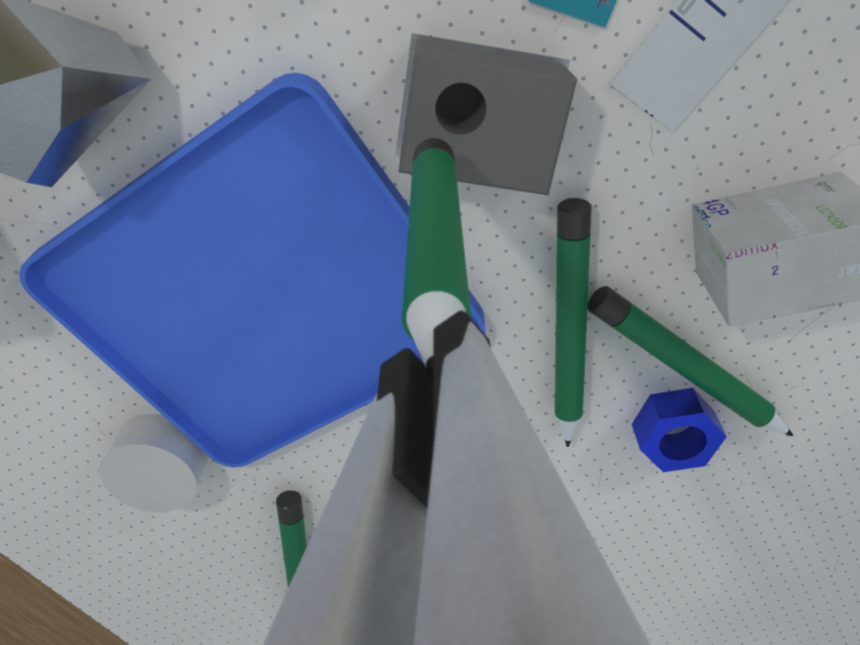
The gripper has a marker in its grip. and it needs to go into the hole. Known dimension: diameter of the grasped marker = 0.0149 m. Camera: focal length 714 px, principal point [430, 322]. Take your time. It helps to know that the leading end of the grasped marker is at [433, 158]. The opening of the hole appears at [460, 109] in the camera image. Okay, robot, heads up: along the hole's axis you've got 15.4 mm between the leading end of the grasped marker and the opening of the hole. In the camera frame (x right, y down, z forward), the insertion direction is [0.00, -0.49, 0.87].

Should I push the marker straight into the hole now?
No. Shift the marker 10 mm right and 14 mm up in the image. Then guide it straight in.

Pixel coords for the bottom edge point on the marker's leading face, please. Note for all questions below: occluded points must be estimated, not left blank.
[433, 175]

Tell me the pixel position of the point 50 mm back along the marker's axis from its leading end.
[434, 205]

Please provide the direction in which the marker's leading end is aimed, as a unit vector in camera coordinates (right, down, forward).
[0.00, -0.49, 0.87]

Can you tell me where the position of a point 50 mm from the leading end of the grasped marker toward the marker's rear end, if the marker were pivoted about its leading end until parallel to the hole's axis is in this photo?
[434, 205]

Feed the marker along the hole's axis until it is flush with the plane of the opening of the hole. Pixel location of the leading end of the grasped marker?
[433, 146]
